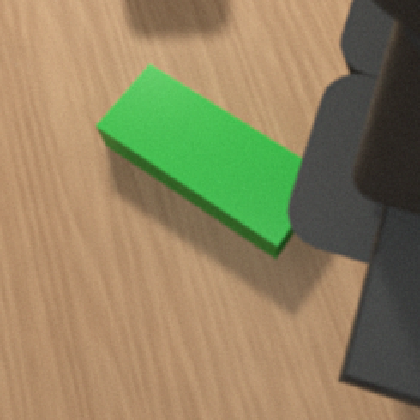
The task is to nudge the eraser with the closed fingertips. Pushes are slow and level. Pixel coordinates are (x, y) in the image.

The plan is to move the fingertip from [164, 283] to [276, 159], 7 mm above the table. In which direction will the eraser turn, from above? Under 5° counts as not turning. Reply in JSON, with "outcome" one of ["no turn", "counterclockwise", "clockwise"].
{"outcome": "counterclockwise"}
